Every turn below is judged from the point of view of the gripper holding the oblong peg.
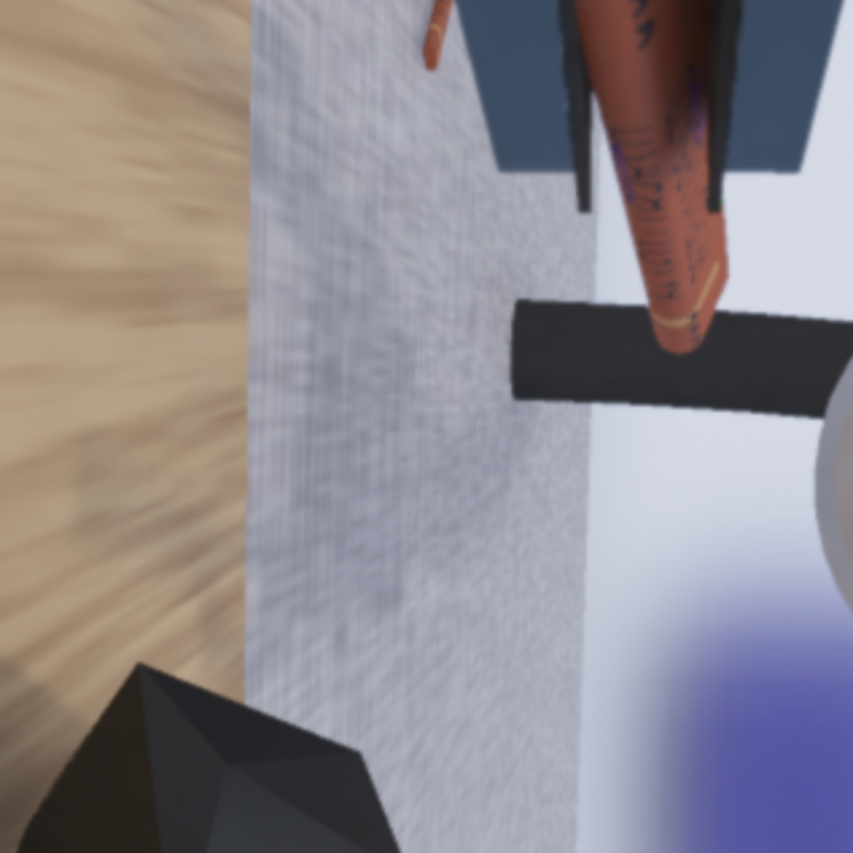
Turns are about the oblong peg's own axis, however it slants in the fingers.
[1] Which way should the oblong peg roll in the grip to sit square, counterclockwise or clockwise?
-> counterclockwise
